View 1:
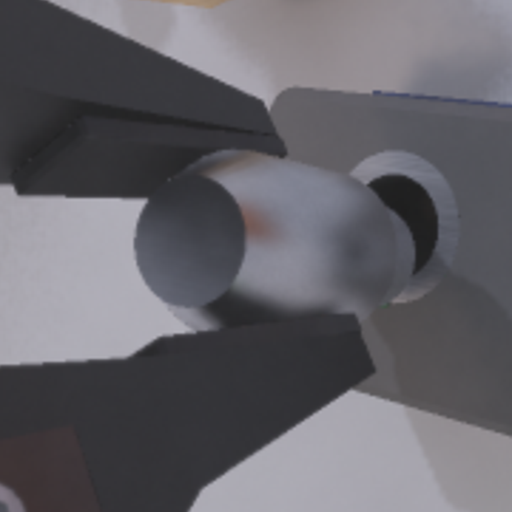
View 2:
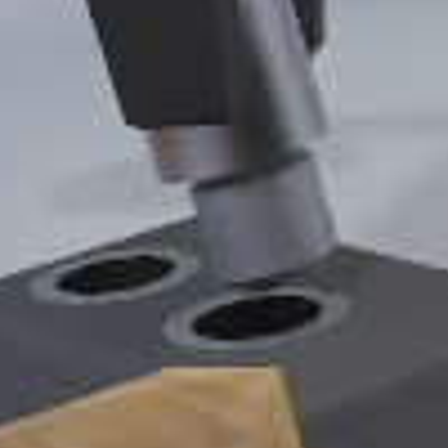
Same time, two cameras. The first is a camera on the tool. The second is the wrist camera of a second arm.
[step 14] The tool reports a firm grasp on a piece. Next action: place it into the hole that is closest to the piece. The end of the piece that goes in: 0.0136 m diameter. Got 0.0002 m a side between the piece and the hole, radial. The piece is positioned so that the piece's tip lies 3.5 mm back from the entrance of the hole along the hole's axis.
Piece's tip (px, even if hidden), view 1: (372, 256)
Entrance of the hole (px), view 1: (392, 227)
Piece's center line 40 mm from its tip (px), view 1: (193, 241)
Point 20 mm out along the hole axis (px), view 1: (297, 227)
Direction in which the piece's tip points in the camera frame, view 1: [0.40, 0.08, 0.91]
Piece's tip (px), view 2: (283, 276)
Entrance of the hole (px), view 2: (256, 317)
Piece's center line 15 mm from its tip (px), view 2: (241, 144)
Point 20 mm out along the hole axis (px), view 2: (230, 136)
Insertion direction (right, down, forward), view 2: [0.12, 0.97, 0.21]
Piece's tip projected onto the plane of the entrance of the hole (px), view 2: (287, 307)
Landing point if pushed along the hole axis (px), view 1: (387, 255)
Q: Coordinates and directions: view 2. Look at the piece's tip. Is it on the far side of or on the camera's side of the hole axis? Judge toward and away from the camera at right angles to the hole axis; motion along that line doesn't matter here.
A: Far side
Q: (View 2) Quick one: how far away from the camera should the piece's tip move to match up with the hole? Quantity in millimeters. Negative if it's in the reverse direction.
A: -1.9
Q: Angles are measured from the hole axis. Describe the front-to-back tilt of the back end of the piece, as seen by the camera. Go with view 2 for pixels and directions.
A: Leaning away from the camera
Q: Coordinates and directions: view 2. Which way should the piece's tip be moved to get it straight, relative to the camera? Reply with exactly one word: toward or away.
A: away
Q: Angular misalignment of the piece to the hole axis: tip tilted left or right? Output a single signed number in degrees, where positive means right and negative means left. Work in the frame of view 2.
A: 9.2
